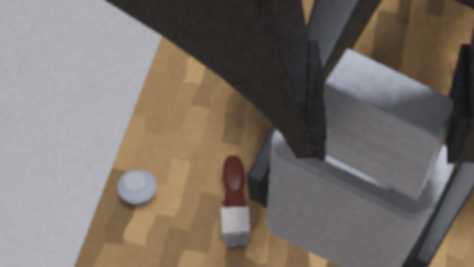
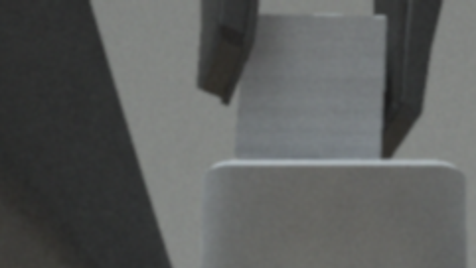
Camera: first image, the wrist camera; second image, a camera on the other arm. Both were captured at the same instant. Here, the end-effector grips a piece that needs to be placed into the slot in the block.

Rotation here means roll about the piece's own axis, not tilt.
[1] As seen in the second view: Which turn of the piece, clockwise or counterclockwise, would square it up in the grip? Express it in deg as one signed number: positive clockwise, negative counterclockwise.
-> 25
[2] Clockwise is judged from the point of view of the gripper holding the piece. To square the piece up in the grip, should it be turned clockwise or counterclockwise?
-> Counterclockwise
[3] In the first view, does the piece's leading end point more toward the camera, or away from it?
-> Away
